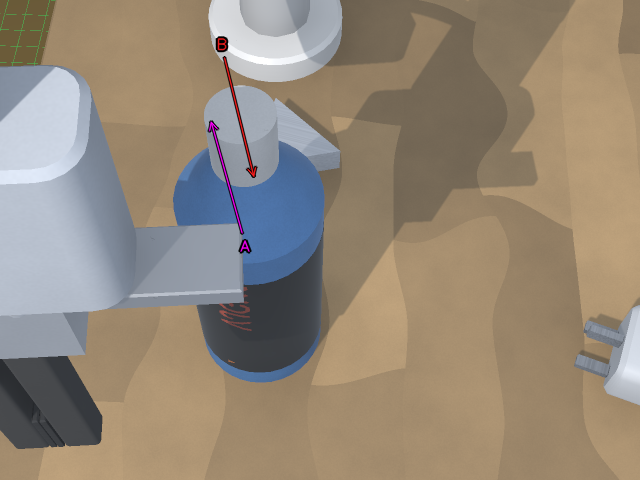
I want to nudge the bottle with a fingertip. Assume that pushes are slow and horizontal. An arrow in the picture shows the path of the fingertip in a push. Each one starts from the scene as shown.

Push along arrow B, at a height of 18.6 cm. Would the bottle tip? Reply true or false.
true

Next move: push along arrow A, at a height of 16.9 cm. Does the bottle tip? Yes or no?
Yes
